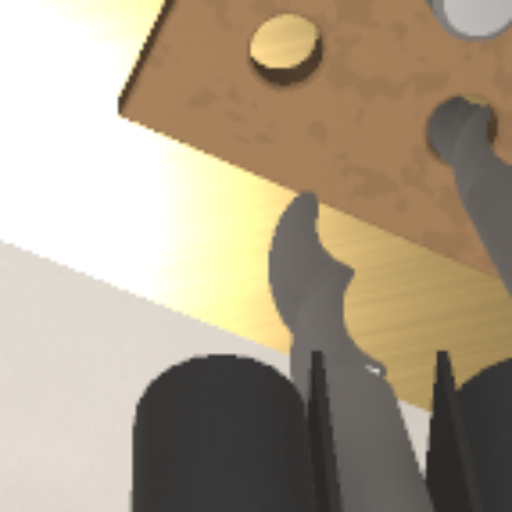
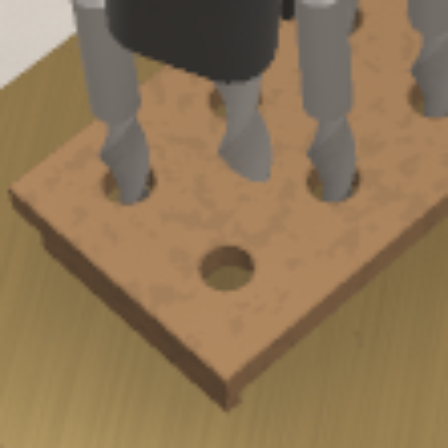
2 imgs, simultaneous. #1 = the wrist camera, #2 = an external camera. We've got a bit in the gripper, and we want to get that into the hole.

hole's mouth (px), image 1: (287, 51)
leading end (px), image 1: (297, 226)
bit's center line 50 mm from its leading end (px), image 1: (371, 493)
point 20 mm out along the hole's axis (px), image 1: (309, 113)
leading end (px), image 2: (247, 167)
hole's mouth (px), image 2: (226, 266)
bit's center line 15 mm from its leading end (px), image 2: (238, 107)
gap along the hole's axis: 33.4 mm
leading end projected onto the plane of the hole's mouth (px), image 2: (260, 291)
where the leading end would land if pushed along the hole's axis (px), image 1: (262, 108)
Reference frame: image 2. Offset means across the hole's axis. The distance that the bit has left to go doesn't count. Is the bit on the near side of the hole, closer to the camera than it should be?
Yes
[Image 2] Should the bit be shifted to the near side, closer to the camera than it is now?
No
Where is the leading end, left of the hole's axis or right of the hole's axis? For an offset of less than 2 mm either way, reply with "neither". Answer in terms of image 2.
right
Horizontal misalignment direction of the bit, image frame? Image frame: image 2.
right
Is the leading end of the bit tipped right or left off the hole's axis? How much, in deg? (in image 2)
right, 1°
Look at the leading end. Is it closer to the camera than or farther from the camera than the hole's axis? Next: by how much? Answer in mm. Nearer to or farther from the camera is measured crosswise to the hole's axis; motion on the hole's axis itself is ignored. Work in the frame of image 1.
farther, 5.4 mm
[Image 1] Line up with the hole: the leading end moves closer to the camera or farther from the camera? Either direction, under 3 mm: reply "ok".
closer
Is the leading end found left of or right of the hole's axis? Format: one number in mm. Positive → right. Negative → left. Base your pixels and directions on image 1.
-4.6
